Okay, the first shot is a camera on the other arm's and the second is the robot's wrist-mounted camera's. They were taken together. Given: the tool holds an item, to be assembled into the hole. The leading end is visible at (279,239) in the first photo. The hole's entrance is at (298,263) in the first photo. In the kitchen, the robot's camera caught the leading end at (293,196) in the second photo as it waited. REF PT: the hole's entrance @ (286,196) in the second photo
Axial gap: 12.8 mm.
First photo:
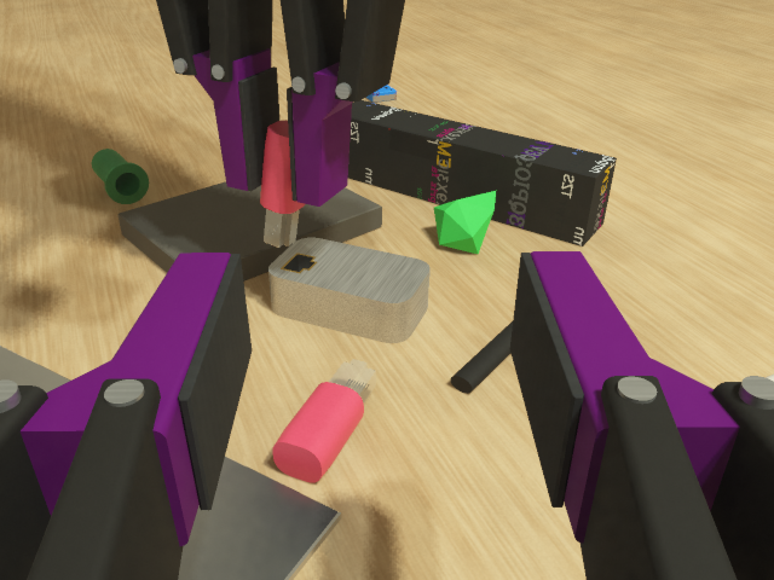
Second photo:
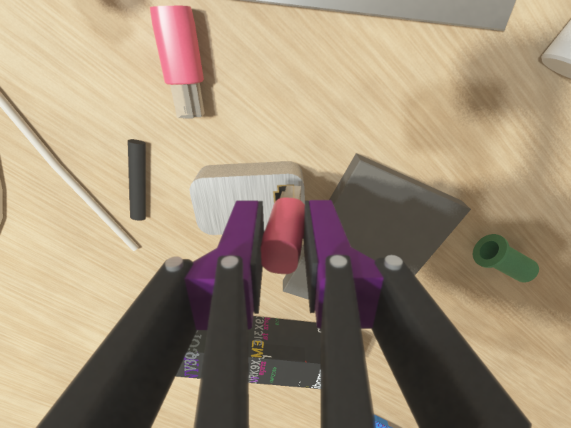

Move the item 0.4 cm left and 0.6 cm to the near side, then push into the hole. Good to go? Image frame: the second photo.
Not yet. That move goes the wrong way. Tilt the item's back end 9° right and 3° to the near side, pivoting on its leading end. Twist it 3° counterclockwise, as seen from its back end. Move the item 0.4 cm left and 0.6 cm to the far side. Then push it straight in.
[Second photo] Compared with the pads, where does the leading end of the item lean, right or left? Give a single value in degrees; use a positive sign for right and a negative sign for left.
+9
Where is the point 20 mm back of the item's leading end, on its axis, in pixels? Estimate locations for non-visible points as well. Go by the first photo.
(284,191)
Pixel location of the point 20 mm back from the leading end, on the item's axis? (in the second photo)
(288,220)
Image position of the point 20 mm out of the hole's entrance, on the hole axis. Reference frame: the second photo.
(286,216)
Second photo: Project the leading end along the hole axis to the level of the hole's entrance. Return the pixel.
(293,185)
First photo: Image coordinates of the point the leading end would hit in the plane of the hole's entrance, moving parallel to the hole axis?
(281,268)
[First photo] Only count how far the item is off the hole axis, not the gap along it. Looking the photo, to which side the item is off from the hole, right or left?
Left
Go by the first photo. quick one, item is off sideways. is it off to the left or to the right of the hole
to the left
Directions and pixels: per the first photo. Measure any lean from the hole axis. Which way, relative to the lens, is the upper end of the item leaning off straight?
Toward the lens
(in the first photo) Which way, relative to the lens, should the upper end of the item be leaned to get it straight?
Away from the lens
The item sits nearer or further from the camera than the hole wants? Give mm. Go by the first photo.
Nearer, 4 mm.
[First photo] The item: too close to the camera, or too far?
Too close
